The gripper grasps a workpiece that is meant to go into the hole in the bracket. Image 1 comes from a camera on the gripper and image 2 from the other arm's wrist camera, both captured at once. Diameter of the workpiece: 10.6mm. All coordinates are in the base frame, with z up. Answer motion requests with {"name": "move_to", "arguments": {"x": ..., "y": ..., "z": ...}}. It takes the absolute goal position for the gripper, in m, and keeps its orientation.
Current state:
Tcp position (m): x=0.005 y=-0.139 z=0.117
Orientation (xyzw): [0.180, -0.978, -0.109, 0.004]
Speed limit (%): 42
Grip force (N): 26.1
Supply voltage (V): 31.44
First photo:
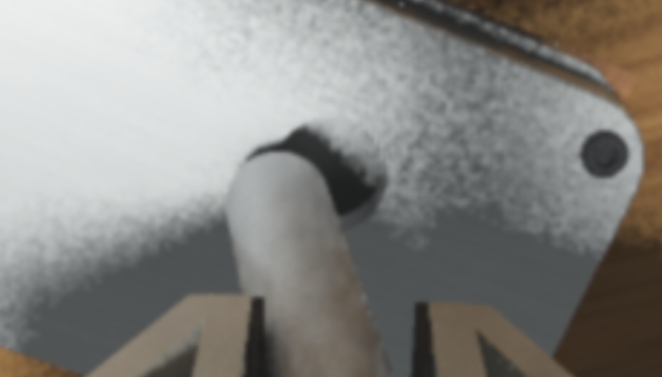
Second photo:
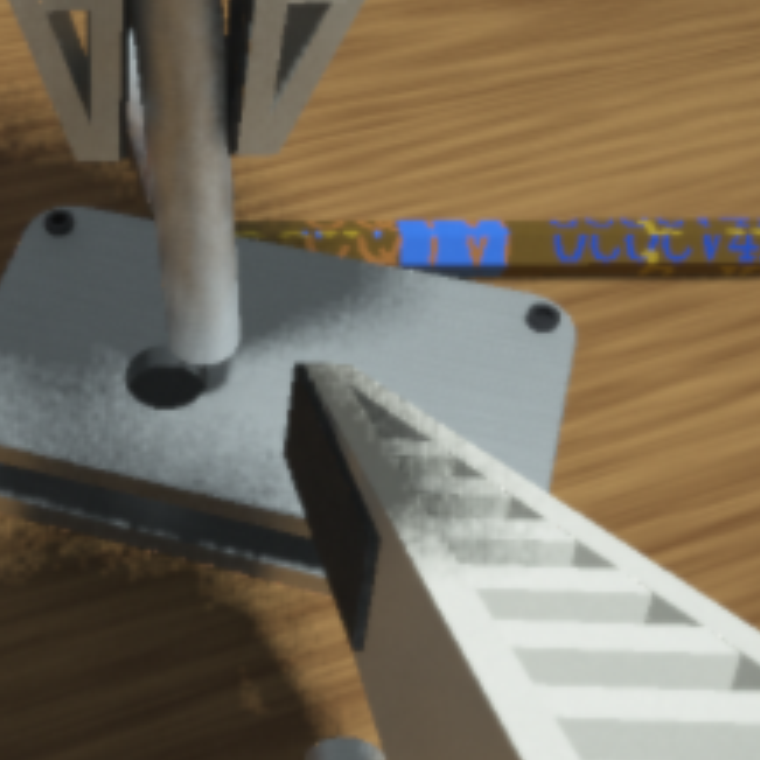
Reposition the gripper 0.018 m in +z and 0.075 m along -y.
{"name": "move_to", "arguments": {"x": 0.005, "y": -0.214, "z": 0.135}}
